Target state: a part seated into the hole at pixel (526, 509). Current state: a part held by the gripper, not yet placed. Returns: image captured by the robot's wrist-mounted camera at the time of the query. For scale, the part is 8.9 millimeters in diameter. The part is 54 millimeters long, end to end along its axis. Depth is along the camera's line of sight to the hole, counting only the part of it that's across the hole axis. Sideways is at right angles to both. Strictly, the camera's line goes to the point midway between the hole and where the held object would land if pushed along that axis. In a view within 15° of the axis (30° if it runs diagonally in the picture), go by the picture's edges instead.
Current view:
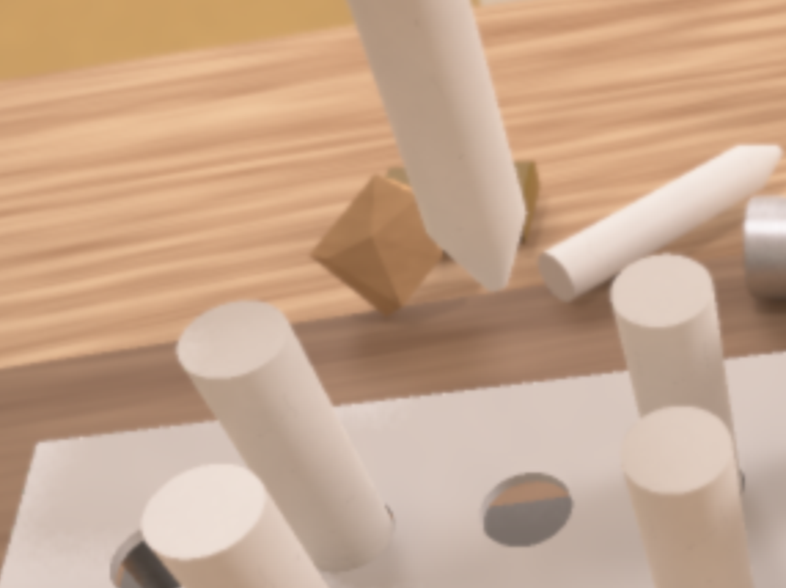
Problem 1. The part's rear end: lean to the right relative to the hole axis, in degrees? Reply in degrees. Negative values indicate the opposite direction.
1
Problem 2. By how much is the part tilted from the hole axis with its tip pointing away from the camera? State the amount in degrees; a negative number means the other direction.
-3
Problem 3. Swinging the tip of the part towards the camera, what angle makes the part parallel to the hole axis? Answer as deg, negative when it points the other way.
-3
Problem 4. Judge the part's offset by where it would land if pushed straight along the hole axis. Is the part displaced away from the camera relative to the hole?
Yes
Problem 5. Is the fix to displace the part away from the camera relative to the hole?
No
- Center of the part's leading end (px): [495, 283]
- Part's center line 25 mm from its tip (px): [425, 54]
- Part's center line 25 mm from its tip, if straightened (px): [422, 63]
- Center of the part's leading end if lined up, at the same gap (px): [472, 367]
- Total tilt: 3°
